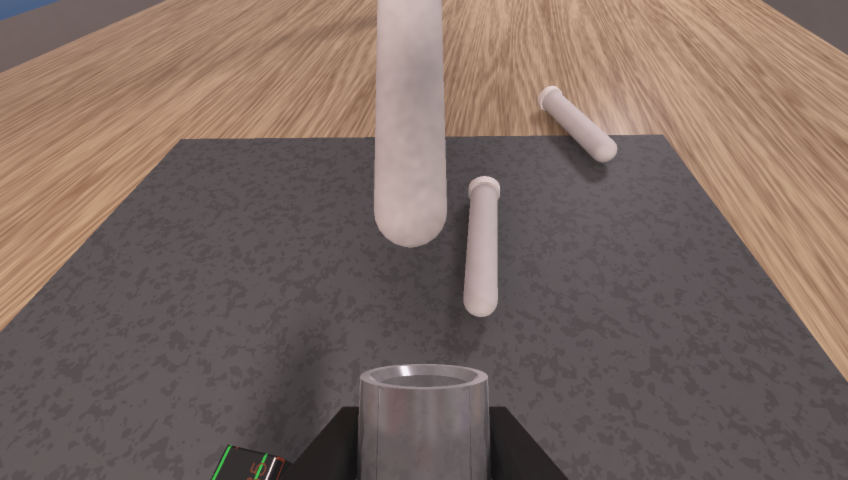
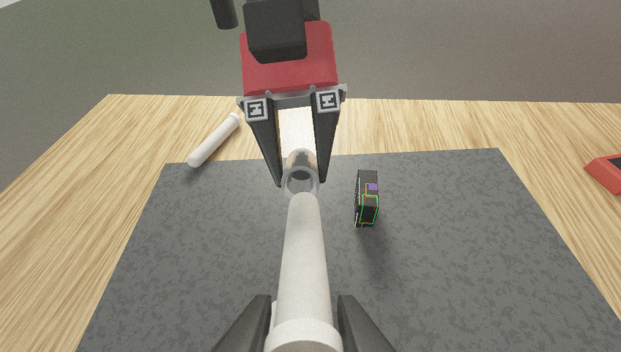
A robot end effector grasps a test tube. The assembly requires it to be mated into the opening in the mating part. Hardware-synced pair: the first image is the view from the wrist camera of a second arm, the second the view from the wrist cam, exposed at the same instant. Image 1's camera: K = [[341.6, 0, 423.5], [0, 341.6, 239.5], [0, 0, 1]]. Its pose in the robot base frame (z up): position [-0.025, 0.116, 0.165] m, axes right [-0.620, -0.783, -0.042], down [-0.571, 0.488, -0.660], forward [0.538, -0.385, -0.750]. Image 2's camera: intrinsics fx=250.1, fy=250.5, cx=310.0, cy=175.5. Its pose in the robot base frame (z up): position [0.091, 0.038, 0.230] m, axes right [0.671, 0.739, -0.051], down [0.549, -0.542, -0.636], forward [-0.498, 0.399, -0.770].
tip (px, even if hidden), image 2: x=303, y=200
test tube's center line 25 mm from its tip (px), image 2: x=303, y=221

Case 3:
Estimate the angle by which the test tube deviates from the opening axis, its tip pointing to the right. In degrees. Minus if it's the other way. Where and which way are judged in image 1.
1

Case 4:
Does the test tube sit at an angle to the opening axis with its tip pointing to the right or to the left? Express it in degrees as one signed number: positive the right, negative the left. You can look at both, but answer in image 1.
1
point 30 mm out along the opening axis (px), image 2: x=298, y=202
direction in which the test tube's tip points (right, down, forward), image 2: [-0.02, -0.34, 0.94]
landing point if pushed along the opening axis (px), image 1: x=409, y=374
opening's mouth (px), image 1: x=423, y=374
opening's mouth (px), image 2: x=300, y=184
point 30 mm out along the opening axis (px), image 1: x=423, y=242
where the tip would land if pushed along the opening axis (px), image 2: x=304, y=183
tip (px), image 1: x=410, y=246
